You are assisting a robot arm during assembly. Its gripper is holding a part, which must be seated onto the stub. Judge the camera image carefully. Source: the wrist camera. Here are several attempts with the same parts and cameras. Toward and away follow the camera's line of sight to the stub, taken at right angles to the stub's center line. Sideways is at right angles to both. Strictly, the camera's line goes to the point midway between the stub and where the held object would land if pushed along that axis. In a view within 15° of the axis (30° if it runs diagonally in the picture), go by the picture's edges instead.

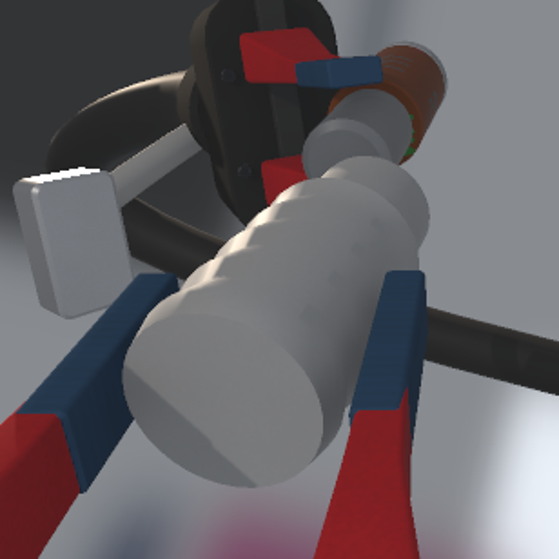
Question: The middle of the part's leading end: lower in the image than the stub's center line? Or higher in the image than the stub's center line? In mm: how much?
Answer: lower, 7.5 mm
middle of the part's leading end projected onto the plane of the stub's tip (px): [381, 195]

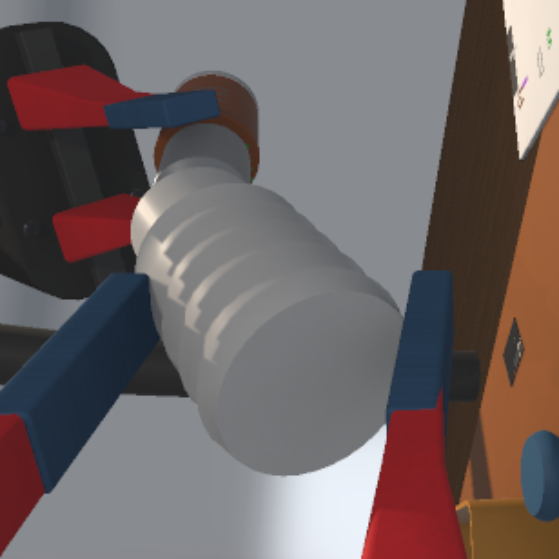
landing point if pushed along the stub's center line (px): [201, 203]

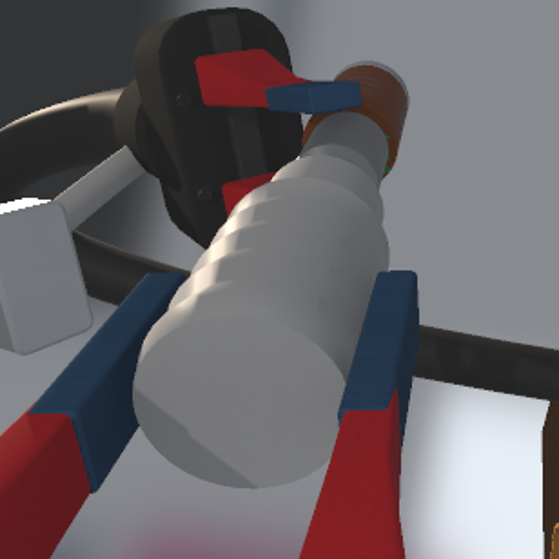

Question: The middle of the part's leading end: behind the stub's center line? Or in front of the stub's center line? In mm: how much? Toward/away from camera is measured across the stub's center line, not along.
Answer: 0.0 mm
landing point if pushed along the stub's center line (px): [332, 189]

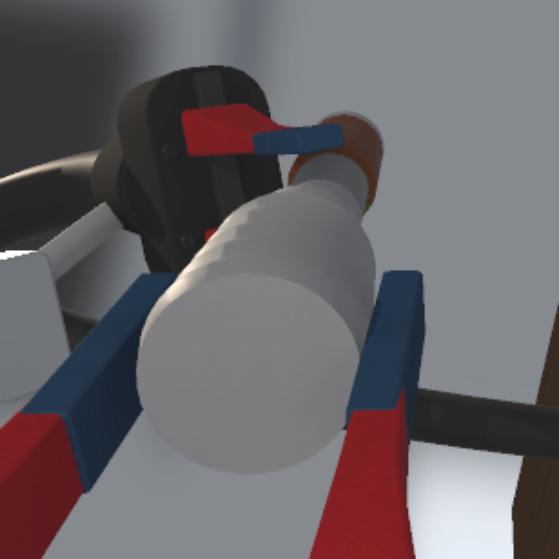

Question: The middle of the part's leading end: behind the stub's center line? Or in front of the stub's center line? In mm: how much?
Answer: in front, 3.7 mm
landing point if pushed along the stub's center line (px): [318, 206]

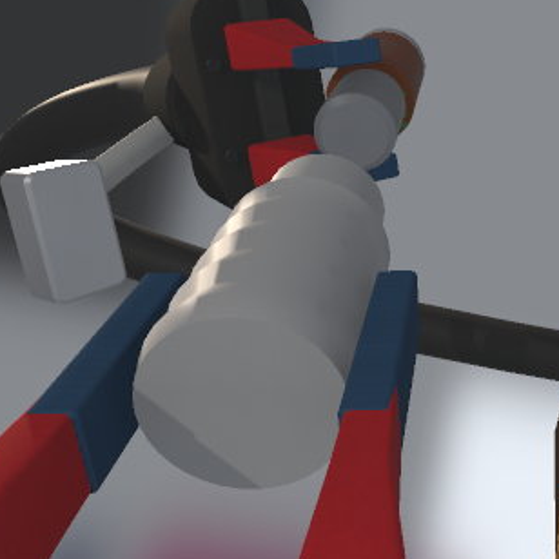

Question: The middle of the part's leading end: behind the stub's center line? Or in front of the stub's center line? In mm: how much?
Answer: behind, 7.6 mm
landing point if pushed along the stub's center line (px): [346, 161]

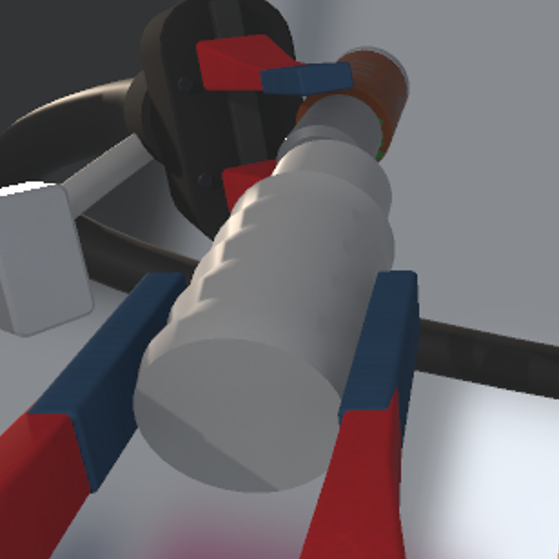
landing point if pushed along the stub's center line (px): [341, 175]

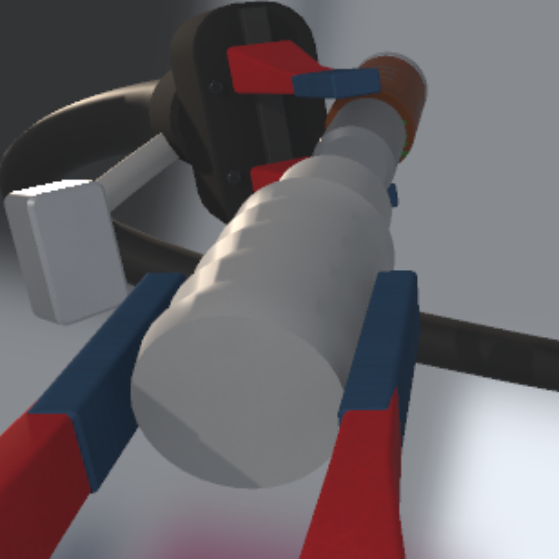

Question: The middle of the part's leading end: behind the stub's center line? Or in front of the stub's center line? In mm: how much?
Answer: 0.0 mm
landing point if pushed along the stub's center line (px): [352, 168]
